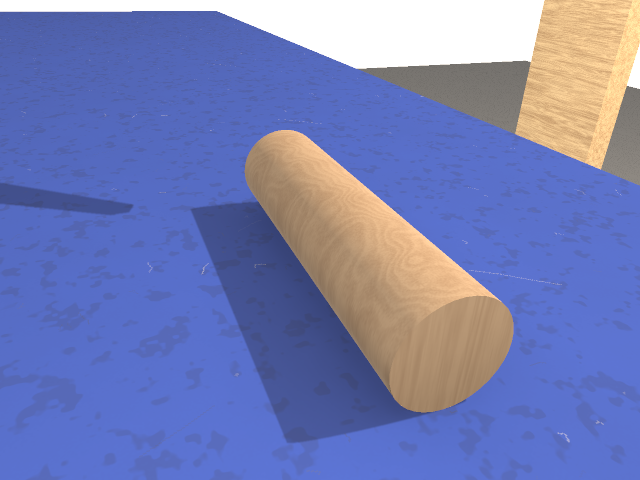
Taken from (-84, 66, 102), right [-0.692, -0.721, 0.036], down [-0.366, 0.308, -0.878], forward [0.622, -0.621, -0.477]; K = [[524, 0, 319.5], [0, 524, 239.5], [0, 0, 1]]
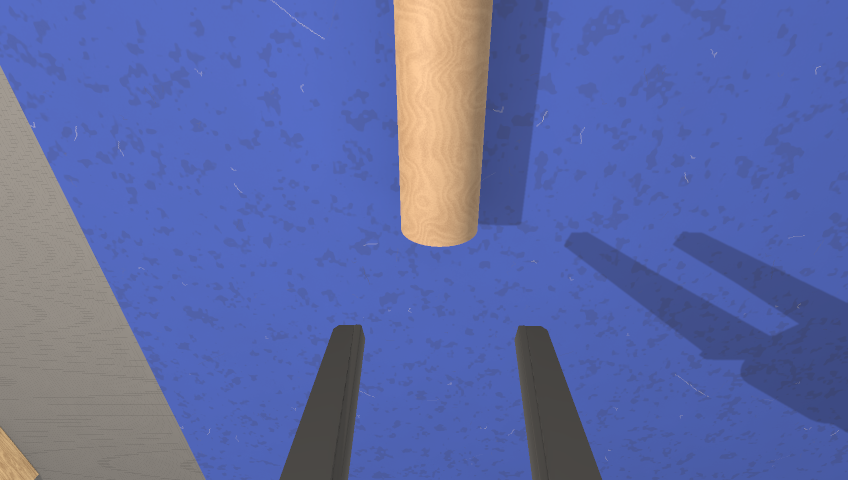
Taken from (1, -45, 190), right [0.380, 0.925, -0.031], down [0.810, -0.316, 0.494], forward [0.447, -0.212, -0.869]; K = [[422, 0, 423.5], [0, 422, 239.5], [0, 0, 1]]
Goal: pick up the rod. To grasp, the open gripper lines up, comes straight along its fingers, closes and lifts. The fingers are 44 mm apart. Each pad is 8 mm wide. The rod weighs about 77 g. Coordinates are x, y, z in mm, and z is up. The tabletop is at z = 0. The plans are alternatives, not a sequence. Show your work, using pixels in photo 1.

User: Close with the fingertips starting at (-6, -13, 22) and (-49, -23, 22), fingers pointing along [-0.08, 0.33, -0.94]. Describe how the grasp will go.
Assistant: Open fingertips: (318, 307) and (486, 377)
Their height above the table: 22 mm
Way in: clear.
The fingers overlap it by 15 mm from their tips.
They meet a corner or a slope.
That's too steep for friction to hold.
Answer: It slips out as the fingers close.

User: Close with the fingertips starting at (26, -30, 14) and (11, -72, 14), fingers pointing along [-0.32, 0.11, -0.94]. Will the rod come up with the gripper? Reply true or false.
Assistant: Open fingertips: (290, 263) and (405, 240)
Their height above the table: 14 mm
Way in: clear.
The fingers overlap it by 24 mm from their tips.
Width at the pads: 34 mm
Once gripped, the pads press on it head-on.
Weight: about 77 g
Center of mass: (342, 234)
The pads can hold that.
Answer: true

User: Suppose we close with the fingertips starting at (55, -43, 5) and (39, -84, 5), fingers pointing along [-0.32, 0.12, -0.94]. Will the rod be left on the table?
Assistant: Open fingertips: (263, 241) and (366, 224)
Their height above the table: 5 mm
Way in: clear.
The fingers overlap it by 33 mm from their tips.
Width at the pads: 34 mm
Once gripped, the pads press on it head-on.
Weight: about 77 g
Center of mass: (342, 234)
The pads can hold that.
Answer: No

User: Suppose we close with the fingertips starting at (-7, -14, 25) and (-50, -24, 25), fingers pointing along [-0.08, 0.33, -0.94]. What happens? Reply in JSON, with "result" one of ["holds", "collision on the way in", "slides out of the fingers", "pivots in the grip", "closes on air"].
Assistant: Open fingertips: (325, 299) and (495, 368)
Their height above the table: 25 mm
Way in: clear.
The fingers overlap it by 13 mm from their tips.
They meet a corner or a slope.
That's too steep for friction to hold.
Answer: {"result": "slides out of the fingers"}
